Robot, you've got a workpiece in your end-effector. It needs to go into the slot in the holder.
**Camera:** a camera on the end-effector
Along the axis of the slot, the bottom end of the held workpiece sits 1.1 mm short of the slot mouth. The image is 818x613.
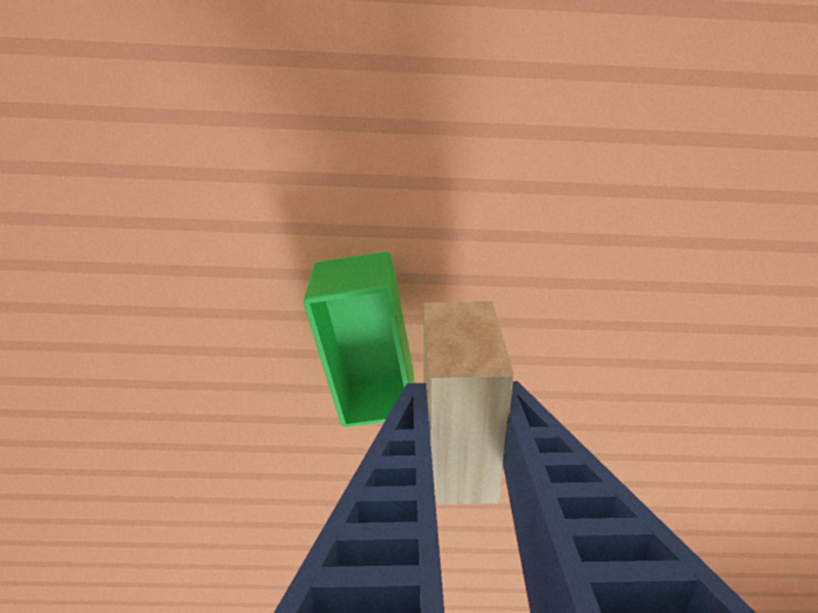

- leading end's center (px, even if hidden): [455, 364]
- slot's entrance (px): [363, 363]
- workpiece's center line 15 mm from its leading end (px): [461, 402]
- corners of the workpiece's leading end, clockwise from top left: [425, 303], [490, 301], [481, 418], [425, 419]
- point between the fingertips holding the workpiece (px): [461, 403]
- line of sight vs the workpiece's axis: 38°
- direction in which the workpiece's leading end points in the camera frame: [-0.01, -0.53, 0.85]
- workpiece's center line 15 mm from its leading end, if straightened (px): [461, 402]
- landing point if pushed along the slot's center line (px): [454, 362]
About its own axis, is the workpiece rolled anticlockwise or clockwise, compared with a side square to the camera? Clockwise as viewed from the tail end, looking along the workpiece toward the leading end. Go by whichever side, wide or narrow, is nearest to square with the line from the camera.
clockwise
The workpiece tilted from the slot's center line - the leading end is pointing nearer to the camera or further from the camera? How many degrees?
0°
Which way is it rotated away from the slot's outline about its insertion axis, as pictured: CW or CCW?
CW
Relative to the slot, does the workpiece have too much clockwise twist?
Yes.
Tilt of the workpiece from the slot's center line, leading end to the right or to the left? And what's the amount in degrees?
0°
